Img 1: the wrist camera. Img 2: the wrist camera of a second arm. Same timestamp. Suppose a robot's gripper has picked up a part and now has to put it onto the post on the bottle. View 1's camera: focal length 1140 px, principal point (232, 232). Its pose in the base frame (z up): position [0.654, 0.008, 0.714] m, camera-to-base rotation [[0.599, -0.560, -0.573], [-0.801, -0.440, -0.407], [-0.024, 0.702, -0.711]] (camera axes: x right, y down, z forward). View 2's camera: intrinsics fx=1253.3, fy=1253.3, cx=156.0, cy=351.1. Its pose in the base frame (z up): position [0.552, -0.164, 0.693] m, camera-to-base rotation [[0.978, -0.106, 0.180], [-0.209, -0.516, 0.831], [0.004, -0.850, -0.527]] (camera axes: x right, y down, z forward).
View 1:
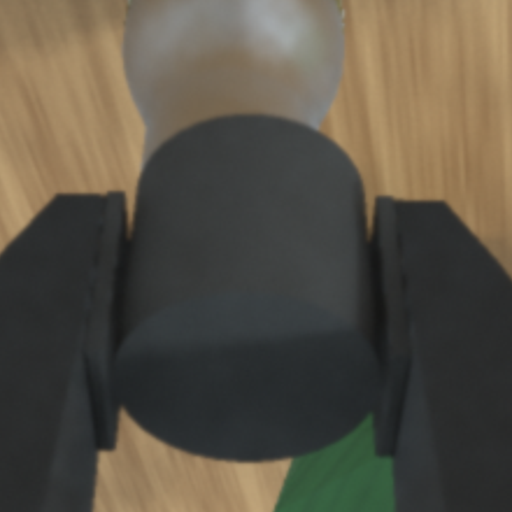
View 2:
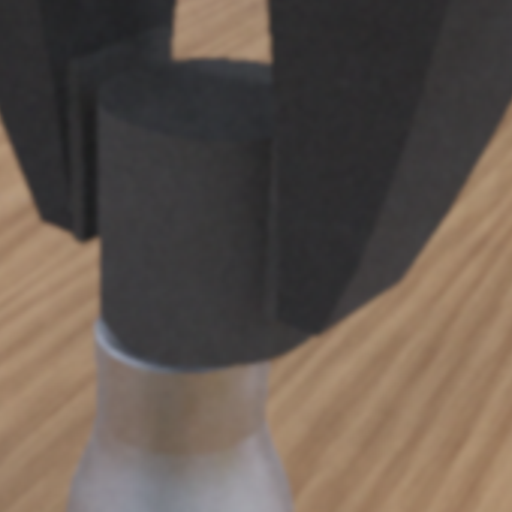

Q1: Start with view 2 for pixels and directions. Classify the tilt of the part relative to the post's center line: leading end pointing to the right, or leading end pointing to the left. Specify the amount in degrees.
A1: 1° left
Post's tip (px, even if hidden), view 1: (227, 202)
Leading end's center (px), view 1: (250, 203)
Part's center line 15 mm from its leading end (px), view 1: (248, 302)
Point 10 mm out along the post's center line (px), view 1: (224, 265)
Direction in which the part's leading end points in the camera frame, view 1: [0.02, -0.69, 0.72]
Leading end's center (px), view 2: (210, 310)
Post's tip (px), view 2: (183, 323)
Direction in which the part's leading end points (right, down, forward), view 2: [-0.02, 0.86, 0.51]
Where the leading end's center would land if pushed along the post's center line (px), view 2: (209, 325)
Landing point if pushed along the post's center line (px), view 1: (250, 191)
